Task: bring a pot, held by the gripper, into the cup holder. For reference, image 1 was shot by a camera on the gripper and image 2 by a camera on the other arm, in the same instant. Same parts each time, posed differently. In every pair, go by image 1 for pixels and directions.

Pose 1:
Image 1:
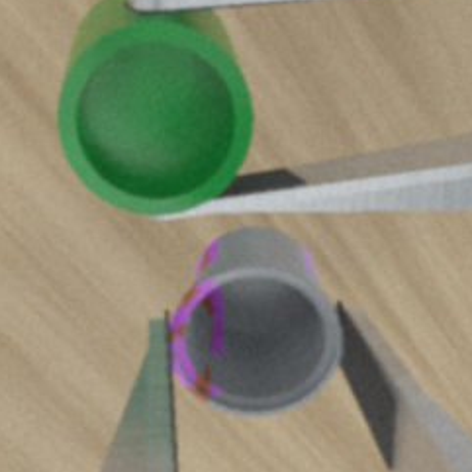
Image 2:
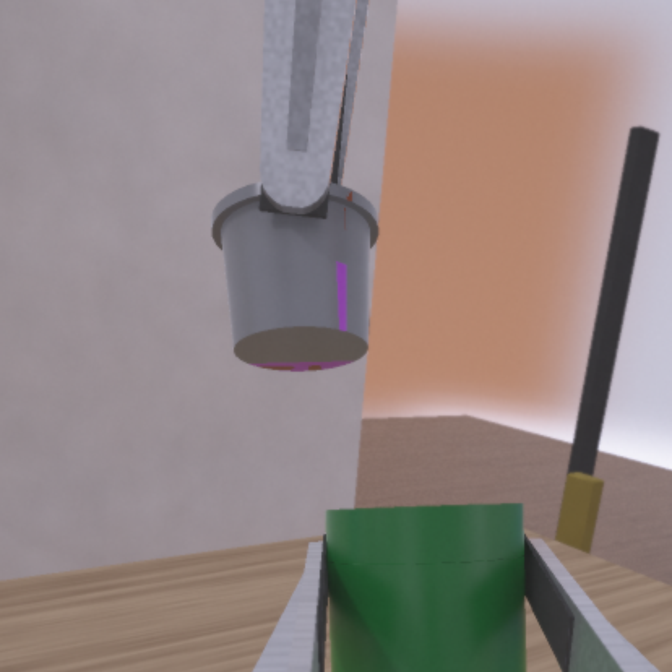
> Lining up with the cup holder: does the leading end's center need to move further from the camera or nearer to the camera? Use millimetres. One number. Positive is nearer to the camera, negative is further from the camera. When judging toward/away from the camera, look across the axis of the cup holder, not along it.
24
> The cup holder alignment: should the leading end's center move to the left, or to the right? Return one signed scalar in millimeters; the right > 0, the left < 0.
-13
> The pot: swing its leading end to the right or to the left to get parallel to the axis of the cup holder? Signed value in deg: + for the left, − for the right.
7
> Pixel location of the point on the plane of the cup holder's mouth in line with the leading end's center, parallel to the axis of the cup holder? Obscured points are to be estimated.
(240, 224)

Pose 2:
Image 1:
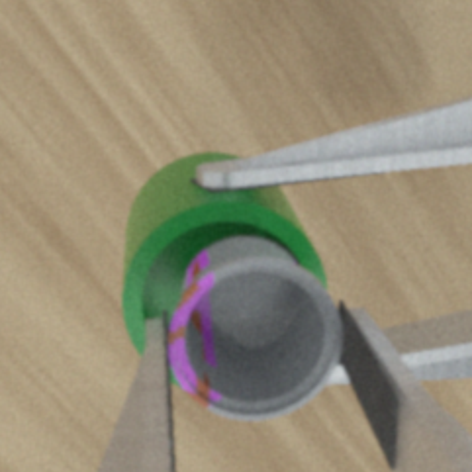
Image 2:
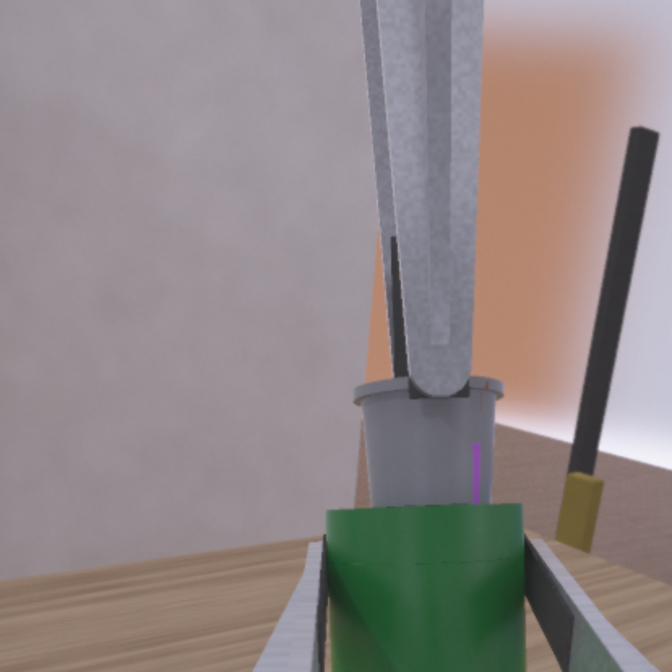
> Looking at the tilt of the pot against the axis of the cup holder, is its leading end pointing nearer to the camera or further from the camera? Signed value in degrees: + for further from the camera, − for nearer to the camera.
0
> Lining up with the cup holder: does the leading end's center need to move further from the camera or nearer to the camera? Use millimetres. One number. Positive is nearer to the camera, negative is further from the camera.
0
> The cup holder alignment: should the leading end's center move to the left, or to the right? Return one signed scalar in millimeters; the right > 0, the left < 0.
-3
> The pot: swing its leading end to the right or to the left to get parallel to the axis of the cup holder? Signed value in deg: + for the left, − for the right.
0
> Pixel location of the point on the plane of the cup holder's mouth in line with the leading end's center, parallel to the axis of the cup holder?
(242, 296)

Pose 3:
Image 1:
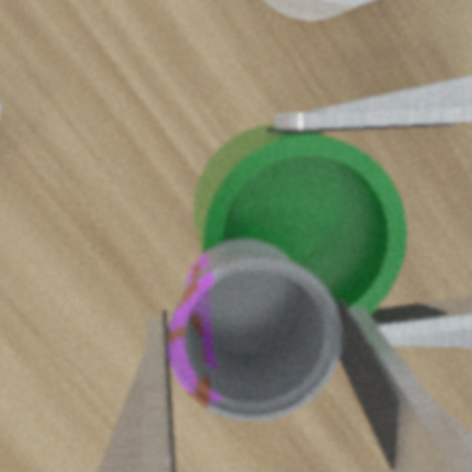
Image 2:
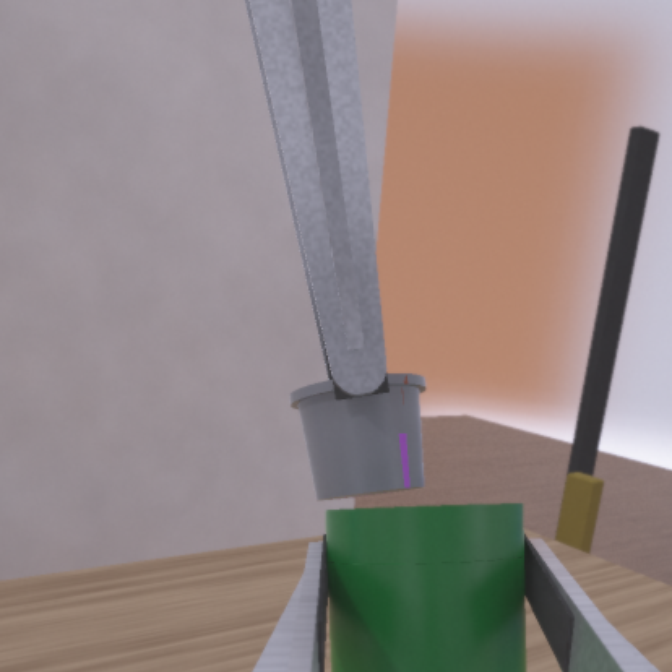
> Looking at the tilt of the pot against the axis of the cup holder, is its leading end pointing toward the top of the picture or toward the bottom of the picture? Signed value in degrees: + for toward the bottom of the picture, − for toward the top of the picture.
-5
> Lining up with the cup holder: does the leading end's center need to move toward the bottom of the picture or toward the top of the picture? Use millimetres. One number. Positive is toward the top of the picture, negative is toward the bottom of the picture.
10
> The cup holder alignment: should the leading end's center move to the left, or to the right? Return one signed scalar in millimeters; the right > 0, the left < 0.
12
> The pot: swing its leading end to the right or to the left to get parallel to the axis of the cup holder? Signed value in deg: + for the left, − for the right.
0
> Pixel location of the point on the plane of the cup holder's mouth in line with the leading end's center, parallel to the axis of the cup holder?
(241, 295)

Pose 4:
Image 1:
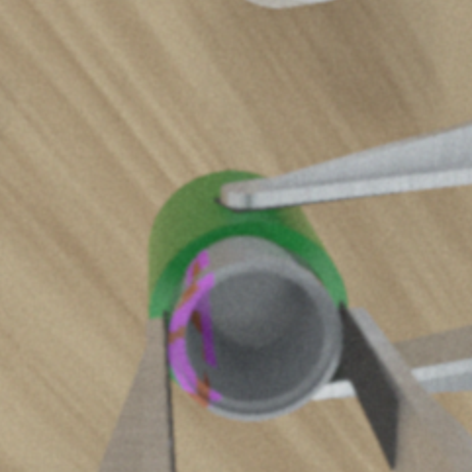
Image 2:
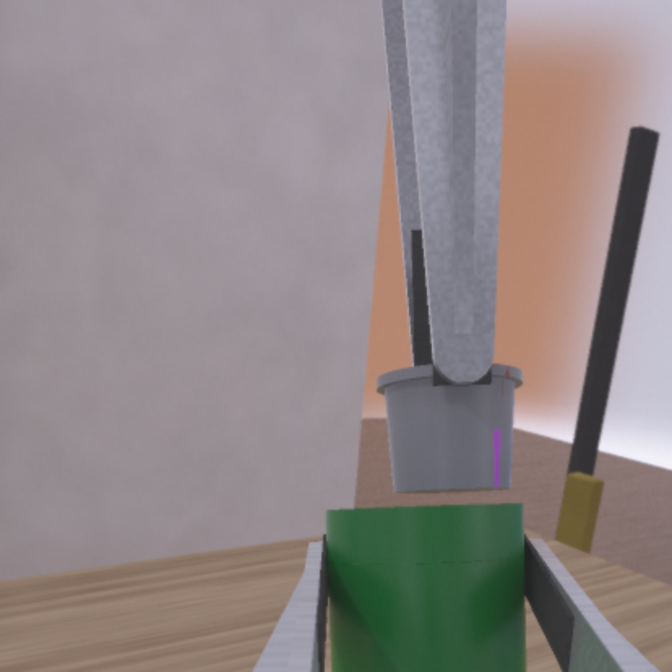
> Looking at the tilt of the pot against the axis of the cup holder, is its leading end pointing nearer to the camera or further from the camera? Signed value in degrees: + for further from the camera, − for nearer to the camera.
0
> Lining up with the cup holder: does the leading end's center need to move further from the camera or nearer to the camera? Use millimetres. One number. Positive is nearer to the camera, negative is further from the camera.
-6
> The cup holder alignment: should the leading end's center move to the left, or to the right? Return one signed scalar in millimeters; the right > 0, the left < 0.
0
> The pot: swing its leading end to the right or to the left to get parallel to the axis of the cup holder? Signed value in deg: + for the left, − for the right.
0
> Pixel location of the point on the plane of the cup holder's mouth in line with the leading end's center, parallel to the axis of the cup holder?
(241, 290)
